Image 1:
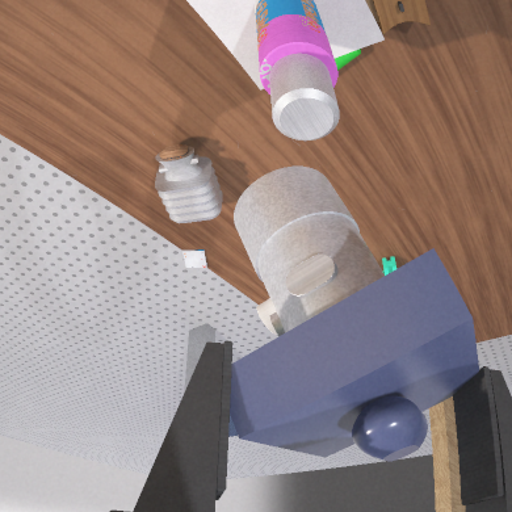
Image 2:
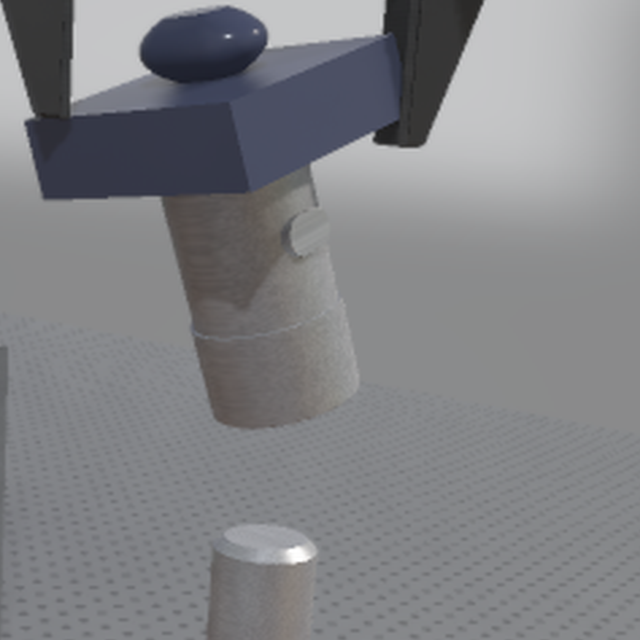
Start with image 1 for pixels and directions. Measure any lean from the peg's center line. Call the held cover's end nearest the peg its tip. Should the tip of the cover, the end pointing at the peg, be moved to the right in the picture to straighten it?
Yes

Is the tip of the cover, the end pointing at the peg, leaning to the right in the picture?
No

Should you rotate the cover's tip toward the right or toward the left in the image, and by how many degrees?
Toward the right, 19°

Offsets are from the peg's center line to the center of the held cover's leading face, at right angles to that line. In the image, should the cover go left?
No

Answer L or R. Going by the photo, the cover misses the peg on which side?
L

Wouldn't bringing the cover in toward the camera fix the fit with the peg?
Yes

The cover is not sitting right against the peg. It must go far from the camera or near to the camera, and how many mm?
Near to the camera, by 12.2 mm.

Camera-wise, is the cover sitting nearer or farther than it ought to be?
farther
